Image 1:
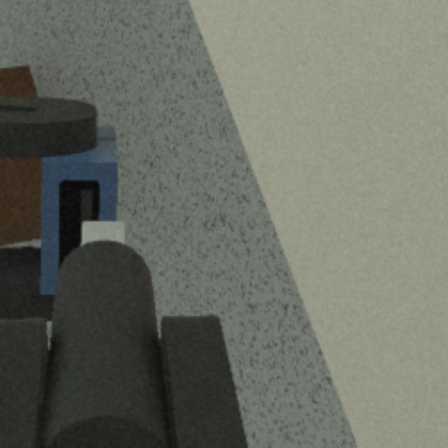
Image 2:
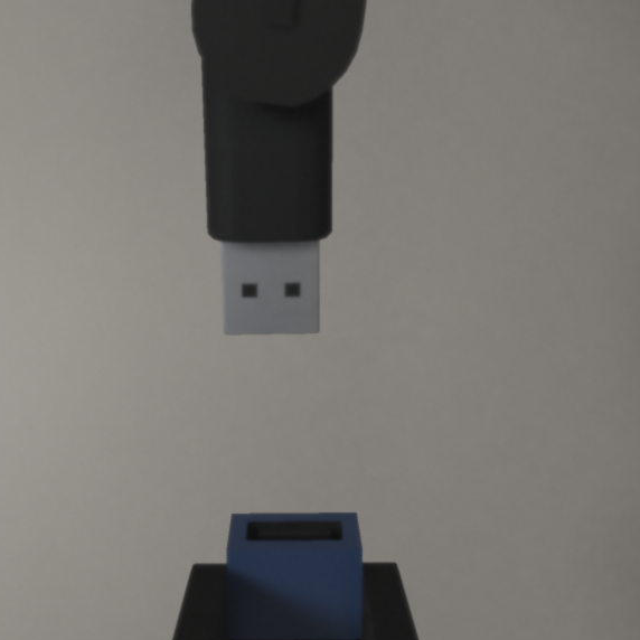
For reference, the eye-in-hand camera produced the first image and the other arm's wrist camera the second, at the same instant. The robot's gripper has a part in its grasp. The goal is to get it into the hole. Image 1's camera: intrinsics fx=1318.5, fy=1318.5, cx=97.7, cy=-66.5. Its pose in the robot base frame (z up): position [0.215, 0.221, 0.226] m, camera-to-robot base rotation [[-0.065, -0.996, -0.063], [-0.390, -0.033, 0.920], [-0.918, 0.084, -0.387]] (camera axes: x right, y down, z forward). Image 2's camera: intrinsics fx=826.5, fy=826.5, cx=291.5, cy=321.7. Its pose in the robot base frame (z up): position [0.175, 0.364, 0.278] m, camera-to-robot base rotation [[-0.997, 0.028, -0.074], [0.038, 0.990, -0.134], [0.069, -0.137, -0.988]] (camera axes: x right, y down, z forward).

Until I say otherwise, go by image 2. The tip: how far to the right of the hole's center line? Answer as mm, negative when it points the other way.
-2.7
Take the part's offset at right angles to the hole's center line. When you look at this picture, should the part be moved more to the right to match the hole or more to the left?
right
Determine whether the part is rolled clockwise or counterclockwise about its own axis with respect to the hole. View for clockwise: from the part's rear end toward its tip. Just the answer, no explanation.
counterclockwise
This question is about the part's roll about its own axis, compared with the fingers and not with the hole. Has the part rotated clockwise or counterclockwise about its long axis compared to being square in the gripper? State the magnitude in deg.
0 degrees
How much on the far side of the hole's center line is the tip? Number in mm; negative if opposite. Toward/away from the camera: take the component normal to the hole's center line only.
3.1
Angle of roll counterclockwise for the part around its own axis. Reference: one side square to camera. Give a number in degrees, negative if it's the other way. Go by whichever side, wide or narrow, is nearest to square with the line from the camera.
0
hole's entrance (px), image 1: [79, 228]
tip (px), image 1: [104, 275]
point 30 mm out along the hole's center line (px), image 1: [75, 310]
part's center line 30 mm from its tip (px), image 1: [105, 388]
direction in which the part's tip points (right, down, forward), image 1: [0.00, -0.06, 1.00]
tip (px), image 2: [271, 329]
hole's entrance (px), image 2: [294, 530]
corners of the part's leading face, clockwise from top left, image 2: [225, 325], [317, 324], [319, 334], [223, 335]
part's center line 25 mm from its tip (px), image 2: [268, 128]
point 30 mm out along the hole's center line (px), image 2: [292, 310]
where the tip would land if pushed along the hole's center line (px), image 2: [274, 519]
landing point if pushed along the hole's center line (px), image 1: [102, 208]
